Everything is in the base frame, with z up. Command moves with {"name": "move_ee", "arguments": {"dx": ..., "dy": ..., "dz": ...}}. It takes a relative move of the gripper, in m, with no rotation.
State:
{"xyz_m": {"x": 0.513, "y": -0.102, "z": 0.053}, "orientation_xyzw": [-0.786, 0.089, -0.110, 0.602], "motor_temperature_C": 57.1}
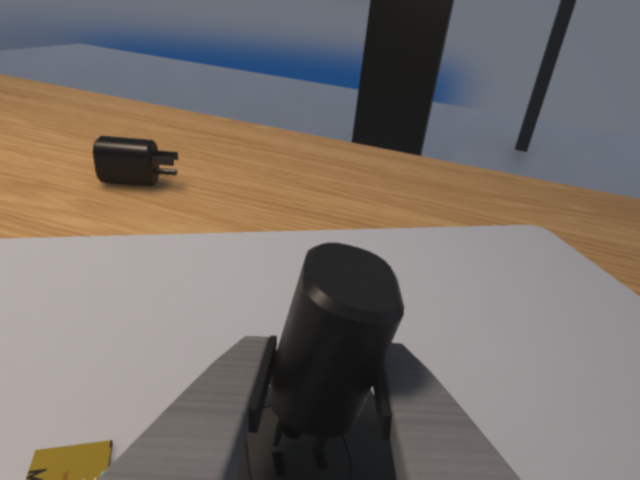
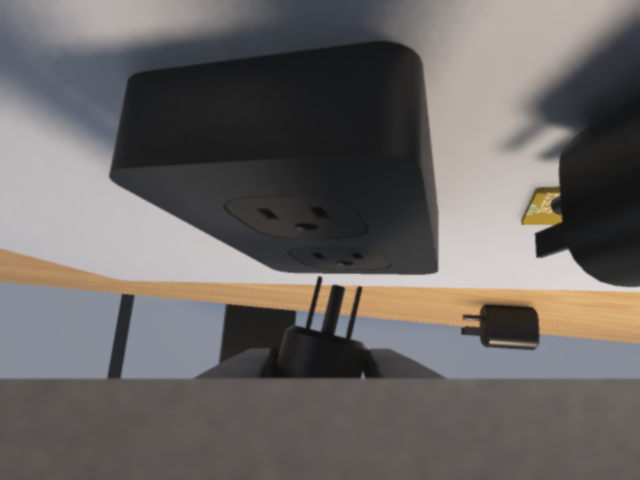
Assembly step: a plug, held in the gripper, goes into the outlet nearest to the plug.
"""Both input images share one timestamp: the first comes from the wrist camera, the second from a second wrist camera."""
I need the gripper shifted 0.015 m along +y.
{"name": "move_ee", "arguments": {"dx": 0.000, "dy": 0.015, "dz": 0.000}}
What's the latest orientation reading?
[-0.786, 0.089, -0.110, 0.602]
